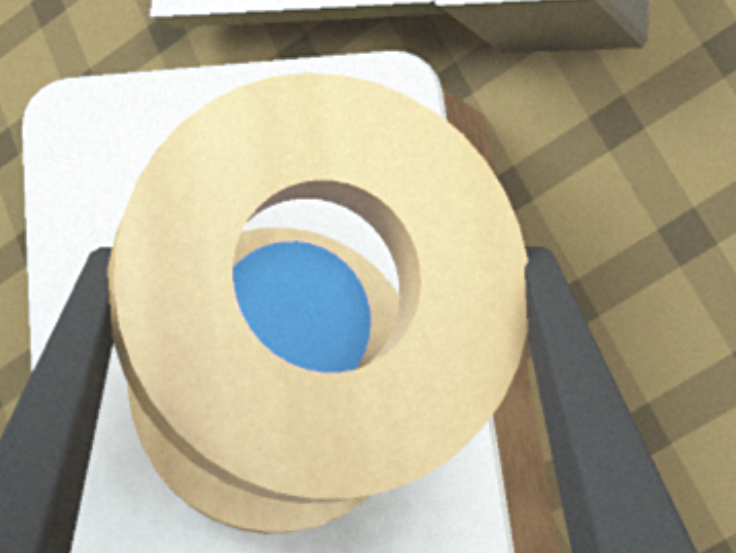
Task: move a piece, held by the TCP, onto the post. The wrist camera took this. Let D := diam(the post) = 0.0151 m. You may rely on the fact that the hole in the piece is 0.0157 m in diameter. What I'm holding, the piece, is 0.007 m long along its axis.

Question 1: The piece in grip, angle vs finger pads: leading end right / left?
Left
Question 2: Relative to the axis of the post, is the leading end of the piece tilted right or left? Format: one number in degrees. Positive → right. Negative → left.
-8.5
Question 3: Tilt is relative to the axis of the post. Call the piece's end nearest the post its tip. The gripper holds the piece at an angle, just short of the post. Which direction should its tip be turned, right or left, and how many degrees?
Right, 8.5 degrees
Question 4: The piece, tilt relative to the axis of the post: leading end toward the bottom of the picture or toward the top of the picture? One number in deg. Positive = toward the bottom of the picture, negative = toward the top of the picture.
-0.7
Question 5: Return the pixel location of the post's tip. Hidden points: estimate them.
(292, 319)
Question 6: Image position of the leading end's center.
(310, 289)
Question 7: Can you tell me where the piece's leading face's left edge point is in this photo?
(107, 280)
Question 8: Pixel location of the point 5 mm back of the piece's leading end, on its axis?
(323, 278)
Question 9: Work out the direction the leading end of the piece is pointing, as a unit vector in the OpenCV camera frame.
[-0.22, 0.37, 0.90]
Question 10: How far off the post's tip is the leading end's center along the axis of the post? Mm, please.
Unclear when looking along the axis: roughly 5 to 20 mm. A side view would help.
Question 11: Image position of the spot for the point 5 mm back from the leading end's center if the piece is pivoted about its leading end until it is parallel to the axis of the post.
(314, 277)
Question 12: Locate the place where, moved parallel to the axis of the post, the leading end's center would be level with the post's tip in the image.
(300, 321)
